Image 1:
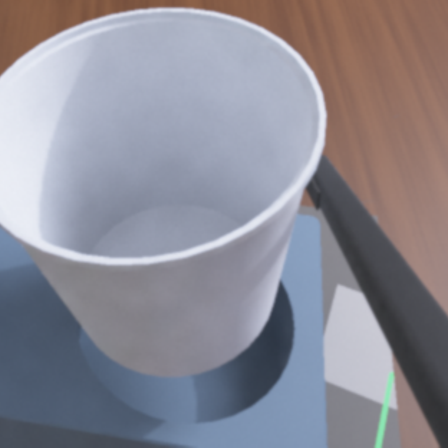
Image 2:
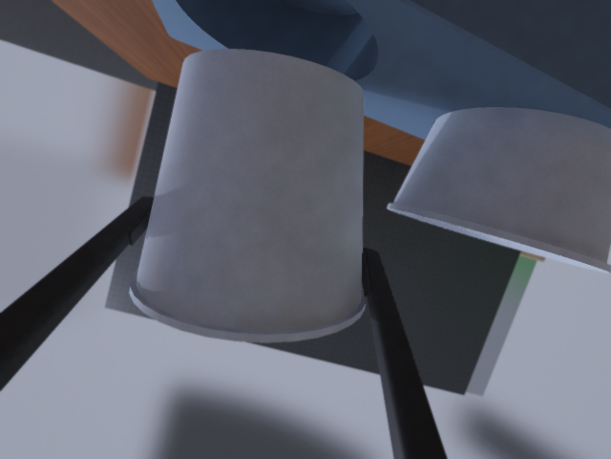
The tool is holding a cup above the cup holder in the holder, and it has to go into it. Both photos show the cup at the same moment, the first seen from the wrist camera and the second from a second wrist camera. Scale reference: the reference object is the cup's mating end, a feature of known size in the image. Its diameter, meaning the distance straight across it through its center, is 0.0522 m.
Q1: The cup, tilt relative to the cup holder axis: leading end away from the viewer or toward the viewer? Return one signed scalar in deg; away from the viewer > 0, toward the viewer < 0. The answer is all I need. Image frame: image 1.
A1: -1
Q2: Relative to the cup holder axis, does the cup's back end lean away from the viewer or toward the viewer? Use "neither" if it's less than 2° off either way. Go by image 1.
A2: neither
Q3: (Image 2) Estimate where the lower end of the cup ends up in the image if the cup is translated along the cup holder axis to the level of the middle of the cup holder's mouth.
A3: (289, 41)
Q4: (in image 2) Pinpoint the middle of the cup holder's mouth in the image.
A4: (277, 34)
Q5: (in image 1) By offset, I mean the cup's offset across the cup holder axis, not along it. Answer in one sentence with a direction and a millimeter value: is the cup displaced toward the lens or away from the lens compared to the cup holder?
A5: It is displaced 1 mm away from the lens.
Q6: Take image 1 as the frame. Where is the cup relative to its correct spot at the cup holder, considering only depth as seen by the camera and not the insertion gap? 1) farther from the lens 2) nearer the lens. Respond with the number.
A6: 1
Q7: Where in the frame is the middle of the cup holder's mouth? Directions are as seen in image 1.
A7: (184, 312)
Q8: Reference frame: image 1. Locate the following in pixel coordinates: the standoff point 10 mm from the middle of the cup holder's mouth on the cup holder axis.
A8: (187, 293)
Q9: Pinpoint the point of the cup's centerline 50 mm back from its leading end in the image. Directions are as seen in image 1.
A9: (149, 153)
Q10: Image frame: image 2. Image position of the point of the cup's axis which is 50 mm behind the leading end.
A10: (259, 248)
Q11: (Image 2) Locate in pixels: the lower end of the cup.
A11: (276, 86)
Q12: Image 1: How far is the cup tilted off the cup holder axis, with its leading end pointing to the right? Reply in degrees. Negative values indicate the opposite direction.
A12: 10
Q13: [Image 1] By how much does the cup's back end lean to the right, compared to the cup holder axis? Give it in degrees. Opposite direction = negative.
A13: -10
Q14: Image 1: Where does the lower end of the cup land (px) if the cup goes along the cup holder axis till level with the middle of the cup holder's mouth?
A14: (170, 307)
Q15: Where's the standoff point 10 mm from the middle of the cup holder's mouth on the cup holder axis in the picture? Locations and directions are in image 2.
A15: (267, 69)
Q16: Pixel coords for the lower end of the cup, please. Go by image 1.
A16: (174, 282)
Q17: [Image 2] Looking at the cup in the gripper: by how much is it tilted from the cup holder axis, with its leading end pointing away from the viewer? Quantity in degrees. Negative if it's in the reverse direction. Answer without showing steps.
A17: -1
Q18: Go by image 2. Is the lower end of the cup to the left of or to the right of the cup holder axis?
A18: right
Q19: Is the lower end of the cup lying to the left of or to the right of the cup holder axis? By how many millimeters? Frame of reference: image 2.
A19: right, 4 mm
